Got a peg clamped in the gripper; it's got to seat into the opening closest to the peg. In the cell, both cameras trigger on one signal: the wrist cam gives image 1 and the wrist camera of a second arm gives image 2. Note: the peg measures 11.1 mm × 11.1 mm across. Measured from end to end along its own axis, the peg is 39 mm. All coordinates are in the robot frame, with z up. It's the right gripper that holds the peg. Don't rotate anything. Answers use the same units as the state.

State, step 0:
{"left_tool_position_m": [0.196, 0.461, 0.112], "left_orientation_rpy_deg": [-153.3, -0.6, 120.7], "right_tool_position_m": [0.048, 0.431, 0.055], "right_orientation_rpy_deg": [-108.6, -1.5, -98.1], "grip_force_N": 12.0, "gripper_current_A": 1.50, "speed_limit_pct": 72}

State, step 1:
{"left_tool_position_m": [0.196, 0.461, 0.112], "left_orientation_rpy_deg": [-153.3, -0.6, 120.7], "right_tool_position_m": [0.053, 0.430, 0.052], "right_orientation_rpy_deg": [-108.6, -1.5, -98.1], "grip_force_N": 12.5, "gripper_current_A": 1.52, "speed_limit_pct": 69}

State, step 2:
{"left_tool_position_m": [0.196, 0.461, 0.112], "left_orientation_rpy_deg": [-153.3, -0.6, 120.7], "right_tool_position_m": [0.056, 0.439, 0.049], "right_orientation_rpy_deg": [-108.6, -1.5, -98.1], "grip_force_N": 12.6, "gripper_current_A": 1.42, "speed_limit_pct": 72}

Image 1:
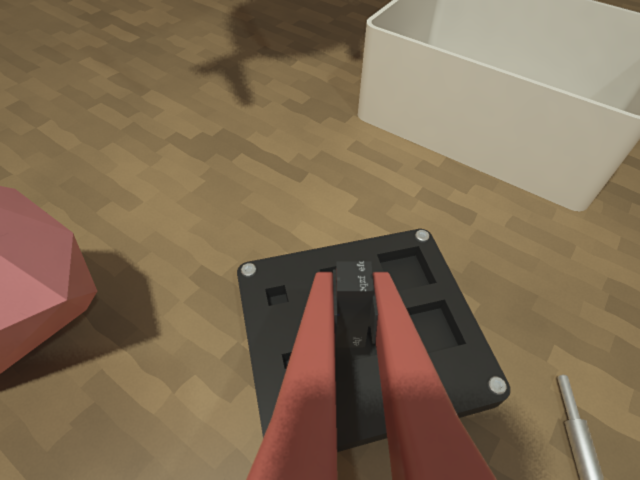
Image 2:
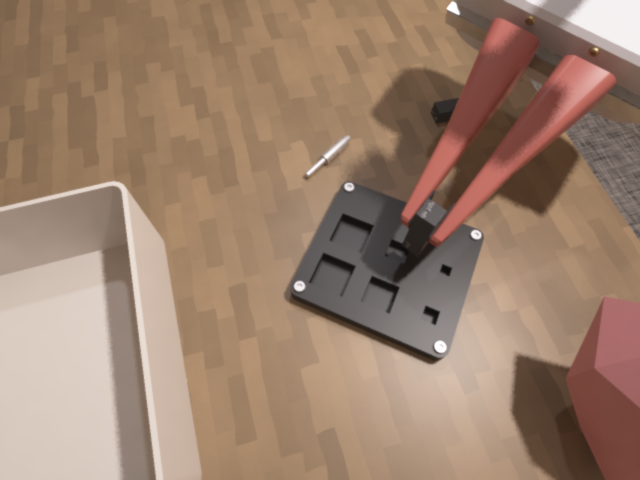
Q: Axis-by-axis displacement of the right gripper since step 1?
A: [0.003, 0.009, -0.003]

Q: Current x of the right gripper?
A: 0.056 m
